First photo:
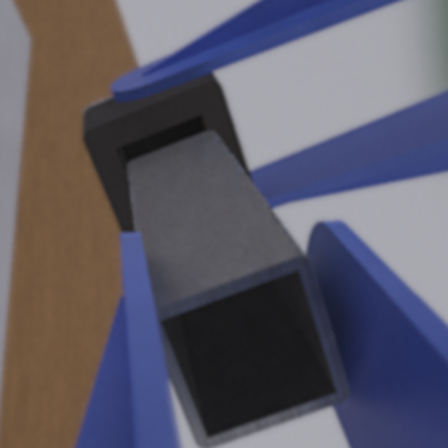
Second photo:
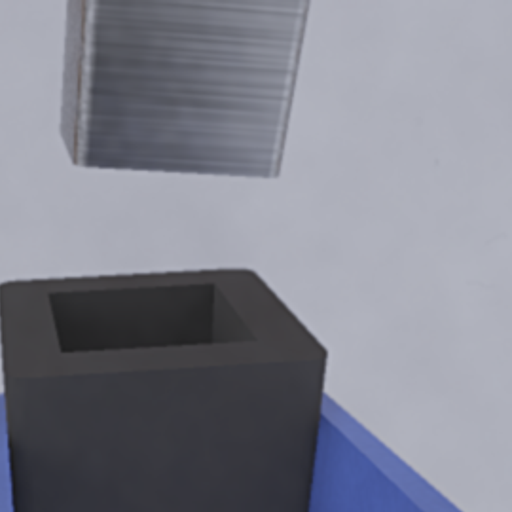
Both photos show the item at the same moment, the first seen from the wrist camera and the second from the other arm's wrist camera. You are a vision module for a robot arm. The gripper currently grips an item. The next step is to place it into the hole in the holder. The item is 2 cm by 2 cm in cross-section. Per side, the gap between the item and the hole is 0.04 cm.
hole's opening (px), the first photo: (174, 173)
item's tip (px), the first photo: (185, 190)
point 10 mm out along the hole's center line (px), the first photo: (178, 187)
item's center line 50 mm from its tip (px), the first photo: (213, 261)
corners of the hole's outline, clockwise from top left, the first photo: (115, 148), (202, 114), (230, 198), (148, 229)
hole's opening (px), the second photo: (144, 315)
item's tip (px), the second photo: (162, 152)
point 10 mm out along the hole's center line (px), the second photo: (145, 224)
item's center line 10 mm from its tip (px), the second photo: (174, 42)
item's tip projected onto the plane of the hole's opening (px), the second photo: (159, 318)
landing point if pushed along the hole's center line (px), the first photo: (177, 166)

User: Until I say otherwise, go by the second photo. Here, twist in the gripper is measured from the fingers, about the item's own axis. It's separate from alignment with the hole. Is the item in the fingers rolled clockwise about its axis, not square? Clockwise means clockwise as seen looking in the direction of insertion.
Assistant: no

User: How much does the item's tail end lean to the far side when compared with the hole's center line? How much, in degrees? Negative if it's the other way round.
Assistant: 0

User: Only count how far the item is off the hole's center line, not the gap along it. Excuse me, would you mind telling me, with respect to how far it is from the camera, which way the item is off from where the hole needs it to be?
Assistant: Too near the camera

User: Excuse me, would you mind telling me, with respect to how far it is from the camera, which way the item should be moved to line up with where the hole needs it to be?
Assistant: Farther from the camera
